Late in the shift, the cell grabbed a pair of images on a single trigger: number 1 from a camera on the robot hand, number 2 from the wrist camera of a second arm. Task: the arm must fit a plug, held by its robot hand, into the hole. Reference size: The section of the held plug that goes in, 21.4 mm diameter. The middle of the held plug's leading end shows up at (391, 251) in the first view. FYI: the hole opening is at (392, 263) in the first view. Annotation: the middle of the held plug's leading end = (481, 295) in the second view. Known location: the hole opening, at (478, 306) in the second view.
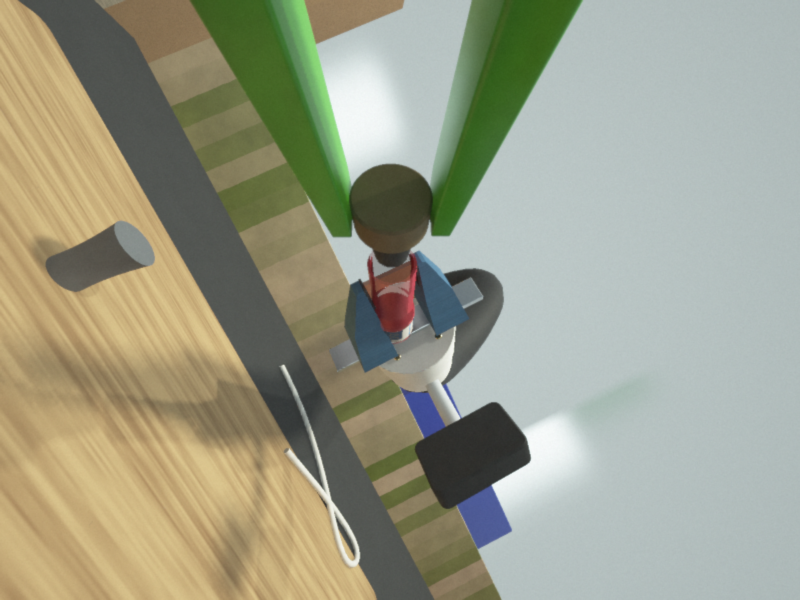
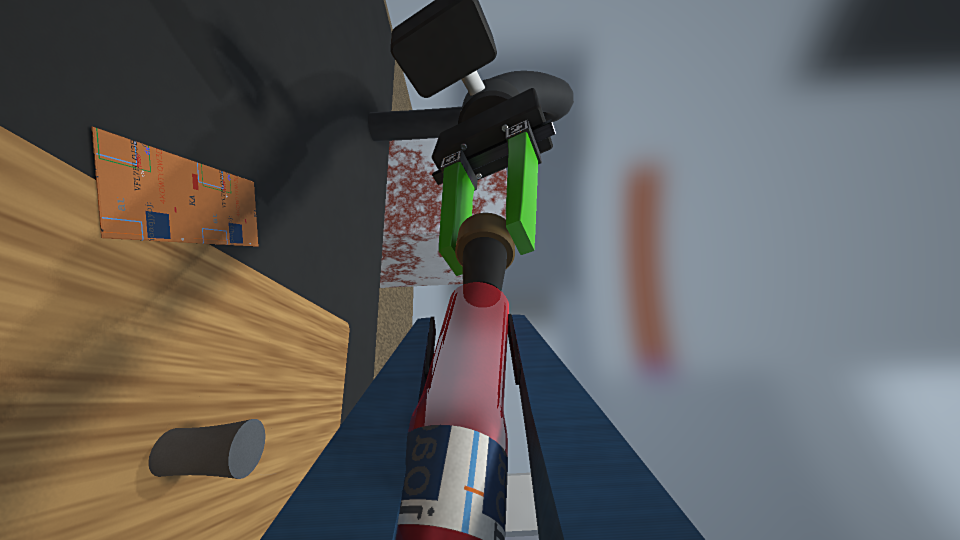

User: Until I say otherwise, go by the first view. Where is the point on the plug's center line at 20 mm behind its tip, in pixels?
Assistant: (391, 230)

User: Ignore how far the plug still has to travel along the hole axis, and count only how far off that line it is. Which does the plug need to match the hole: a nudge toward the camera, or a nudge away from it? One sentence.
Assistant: It needs a nudge toward the camera.

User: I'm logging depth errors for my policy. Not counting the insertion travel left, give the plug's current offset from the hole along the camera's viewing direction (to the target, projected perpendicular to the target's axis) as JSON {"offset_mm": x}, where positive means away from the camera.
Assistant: {"offset_mm": 1.0}

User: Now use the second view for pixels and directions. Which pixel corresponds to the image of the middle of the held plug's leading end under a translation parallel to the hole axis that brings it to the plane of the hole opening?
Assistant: (479, 308)

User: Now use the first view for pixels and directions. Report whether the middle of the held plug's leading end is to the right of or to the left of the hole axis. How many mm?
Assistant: left, 0.1 mm

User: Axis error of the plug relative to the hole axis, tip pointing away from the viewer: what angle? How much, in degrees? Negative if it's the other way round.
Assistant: +7

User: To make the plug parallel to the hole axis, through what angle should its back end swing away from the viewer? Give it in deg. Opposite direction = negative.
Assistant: +7

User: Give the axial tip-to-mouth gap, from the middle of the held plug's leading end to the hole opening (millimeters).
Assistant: 8.6 mm

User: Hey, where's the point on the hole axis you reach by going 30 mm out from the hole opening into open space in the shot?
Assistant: (391, 225)

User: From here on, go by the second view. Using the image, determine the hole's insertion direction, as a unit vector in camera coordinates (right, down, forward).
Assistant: [-0.11, 0.57, -0.82]

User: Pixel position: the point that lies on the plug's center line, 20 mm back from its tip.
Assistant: (484, 265)

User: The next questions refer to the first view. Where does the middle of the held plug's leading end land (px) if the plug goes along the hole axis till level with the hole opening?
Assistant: (391, 261)

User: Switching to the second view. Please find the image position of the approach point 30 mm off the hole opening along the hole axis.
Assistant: (485, 265)

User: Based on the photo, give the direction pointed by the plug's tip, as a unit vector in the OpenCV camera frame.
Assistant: [-0.06, 0.66, -0.75]

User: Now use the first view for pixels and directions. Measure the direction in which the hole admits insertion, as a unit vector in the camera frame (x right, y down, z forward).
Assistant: [-0.01, 0.43, 0.90]
